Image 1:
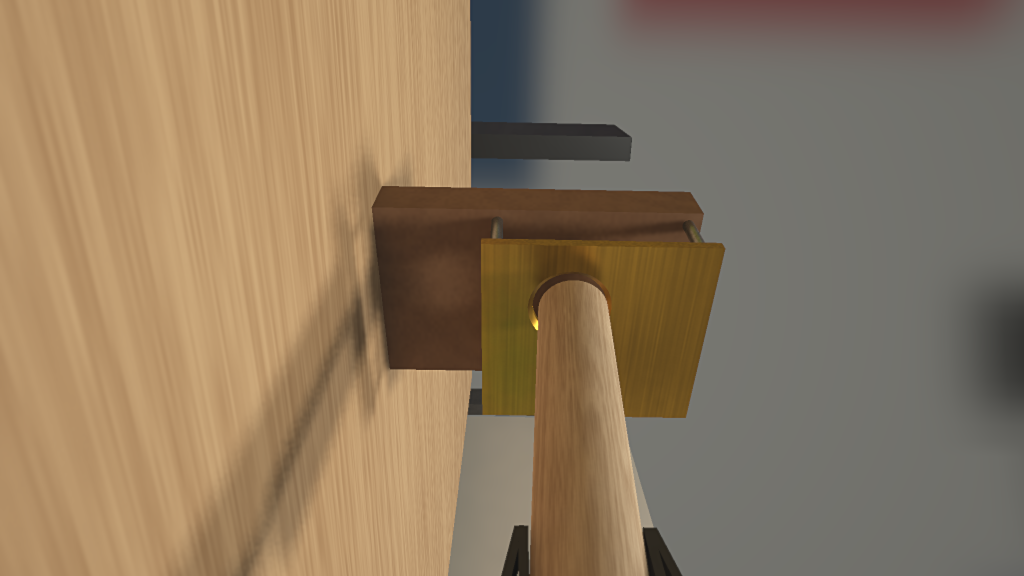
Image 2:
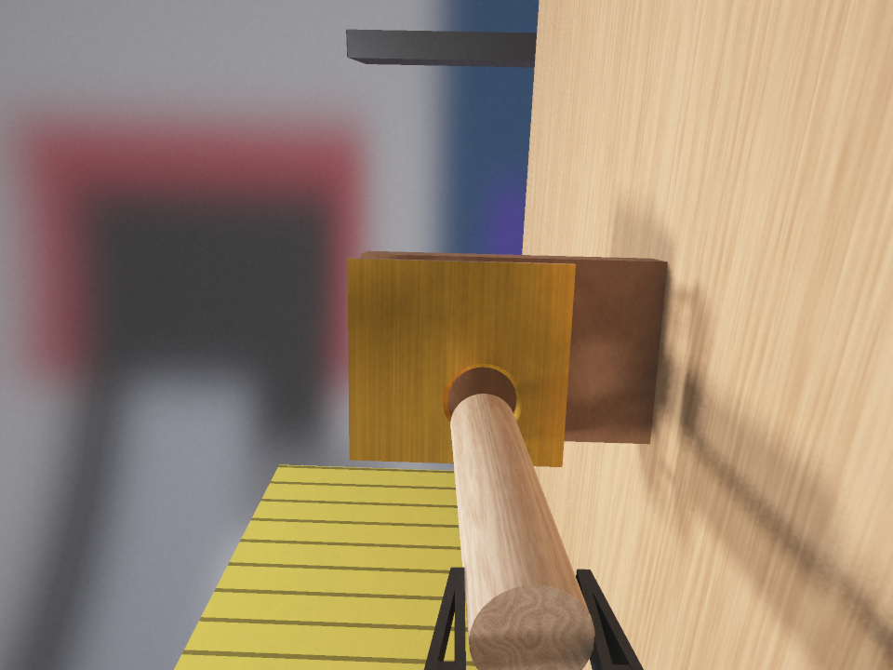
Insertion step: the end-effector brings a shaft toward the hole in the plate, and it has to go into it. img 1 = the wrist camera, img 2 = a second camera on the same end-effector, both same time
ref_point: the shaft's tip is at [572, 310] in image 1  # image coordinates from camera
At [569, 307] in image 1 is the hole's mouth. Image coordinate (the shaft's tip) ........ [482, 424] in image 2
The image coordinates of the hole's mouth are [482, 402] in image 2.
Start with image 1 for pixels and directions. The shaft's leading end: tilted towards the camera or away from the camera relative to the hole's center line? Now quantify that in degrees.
Away, 2°

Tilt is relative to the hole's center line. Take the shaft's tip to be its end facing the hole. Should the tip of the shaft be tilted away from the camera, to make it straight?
No

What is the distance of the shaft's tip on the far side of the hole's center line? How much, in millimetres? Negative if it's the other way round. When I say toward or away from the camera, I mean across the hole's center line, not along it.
-5.9

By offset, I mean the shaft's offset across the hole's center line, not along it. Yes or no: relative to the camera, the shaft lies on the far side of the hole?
No

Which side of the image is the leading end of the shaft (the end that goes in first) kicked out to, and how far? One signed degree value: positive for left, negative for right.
-3°

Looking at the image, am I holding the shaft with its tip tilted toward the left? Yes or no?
No
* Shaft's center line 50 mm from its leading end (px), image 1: [578, 397]
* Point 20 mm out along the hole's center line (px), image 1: [573, 337]
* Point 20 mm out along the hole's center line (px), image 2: [484, 418]
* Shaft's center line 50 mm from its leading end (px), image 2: [495, 481]
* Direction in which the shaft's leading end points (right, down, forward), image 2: [-0.03, -0.22, 0.97]
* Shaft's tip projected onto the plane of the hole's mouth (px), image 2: [482, 415]
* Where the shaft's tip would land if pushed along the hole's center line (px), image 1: [570, 295]
